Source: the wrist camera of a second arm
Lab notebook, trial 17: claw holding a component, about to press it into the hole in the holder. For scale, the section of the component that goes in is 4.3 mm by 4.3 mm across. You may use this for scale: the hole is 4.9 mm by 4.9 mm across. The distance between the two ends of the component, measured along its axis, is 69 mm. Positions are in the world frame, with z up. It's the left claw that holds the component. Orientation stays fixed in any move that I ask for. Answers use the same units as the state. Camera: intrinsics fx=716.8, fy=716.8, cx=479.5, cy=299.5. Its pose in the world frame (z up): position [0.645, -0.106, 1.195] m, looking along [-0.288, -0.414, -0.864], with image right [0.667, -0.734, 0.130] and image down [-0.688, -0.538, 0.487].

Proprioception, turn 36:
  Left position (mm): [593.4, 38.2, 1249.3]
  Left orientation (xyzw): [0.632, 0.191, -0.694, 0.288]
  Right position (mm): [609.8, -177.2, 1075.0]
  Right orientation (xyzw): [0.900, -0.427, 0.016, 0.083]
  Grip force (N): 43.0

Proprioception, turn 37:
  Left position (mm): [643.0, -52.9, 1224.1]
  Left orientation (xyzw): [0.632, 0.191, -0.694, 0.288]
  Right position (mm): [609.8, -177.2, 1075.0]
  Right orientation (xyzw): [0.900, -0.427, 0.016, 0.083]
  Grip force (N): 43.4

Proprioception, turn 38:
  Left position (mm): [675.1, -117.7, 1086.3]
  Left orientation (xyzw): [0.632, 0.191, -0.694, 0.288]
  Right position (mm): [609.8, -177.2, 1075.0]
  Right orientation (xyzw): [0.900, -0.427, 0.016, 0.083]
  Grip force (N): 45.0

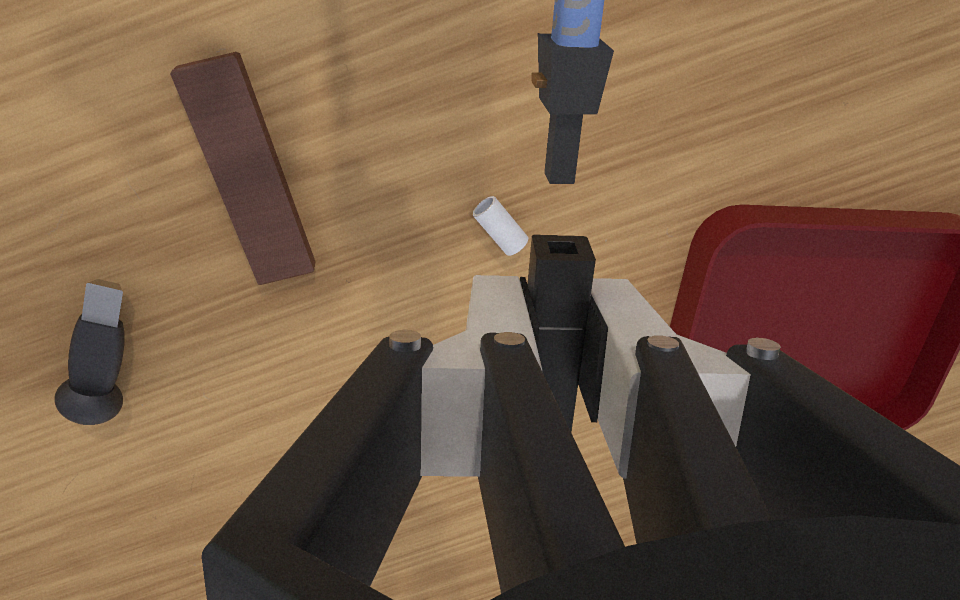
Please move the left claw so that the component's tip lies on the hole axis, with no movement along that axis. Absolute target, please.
[676.4, -119.2, 1086.4]
